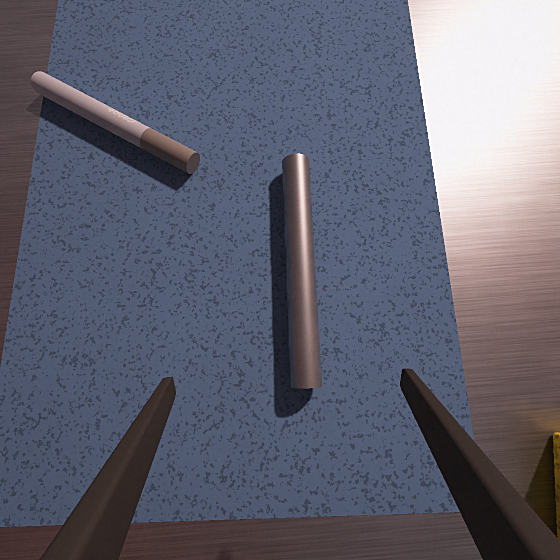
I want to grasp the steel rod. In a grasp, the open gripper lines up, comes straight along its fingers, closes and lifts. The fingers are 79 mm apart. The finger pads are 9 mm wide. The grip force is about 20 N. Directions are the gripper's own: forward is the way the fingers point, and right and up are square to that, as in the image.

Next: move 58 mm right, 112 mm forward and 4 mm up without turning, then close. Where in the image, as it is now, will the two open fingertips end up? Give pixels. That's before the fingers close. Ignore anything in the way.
[307, 263] and [425, 259]

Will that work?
No.

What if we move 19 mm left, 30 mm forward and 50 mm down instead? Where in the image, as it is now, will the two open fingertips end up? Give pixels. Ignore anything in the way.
[169, 425] and [329, 419]

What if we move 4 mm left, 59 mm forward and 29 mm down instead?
[205, 355] and [347, 350]

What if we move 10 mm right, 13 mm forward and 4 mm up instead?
[208, 352] and [415, 345]
